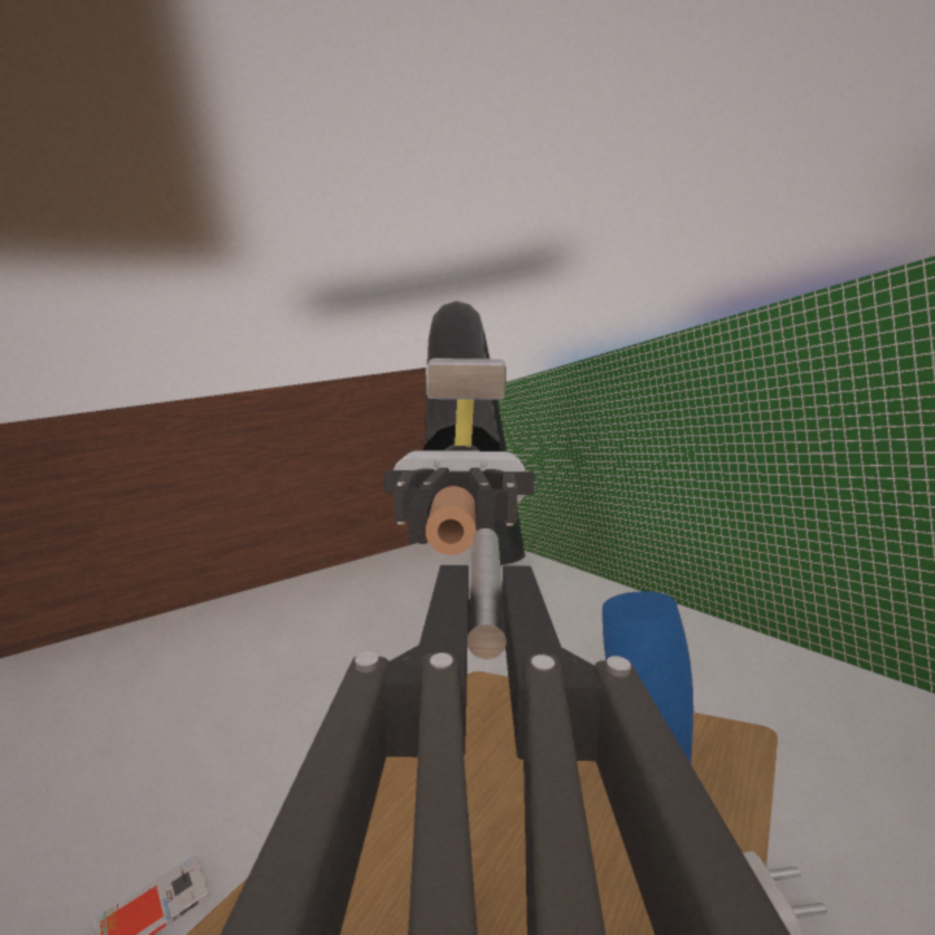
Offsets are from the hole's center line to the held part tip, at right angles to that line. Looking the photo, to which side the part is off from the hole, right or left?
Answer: Right

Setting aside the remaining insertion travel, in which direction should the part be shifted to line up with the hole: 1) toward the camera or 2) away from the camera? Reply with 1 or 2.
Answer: 2
